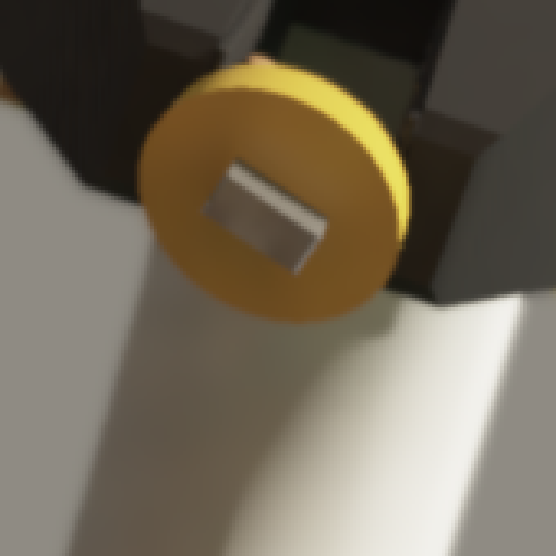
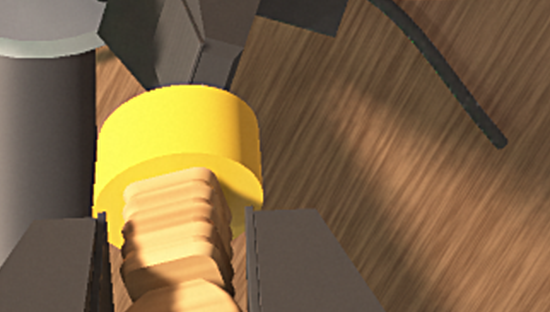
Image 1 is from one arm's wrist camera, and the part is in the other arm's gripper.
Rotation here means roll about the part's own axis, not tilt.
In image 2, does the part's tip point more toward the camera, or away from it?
away
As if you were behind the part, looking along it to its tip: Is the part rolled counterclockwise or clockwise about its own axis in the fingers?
counterclockwise
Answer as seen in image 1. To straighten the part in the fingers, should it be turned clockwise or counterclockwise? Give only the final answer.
counterclockwise
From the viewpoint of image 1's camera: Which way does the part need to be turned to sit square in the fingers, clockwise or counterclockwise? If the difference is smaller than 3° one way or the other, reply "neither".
counterclockwise
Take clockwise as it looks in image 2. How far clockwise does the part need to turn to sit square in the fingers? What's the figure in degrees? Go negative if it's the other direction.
15
